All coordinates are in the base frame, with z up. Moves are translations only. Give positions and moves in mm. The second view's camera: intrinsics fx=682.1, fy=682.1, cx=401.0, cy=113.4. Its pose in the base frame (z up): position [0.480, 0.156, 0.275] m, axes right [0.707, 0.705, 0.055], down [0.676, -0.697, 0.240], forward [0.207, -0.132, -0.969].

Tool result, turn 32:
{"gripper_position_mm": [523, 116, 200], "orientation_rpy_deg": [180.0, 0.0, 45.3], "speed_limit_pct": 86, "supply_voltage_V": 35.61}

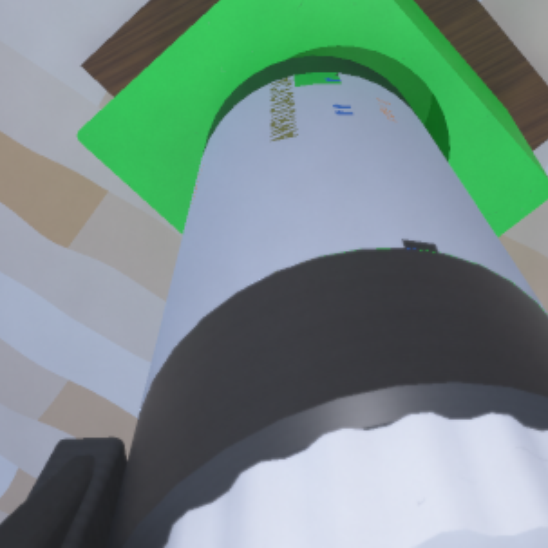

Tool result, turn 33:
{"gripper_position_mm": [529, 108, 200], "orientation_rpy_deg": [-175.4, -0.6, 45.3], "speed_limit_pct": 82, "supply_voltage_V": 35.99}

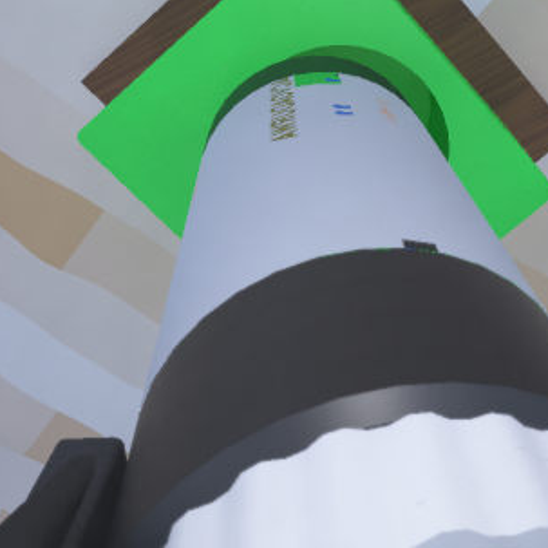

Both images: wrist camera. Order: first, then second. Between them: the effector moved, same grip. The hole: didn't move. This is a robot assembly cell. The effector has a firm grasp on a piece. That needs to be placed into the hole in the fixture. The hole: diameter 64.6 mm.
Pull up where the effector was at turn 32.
[523, 116, 200]
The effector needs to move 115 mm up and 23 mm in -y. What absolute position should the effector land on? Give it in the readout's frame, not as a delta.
[529, 85, 315]
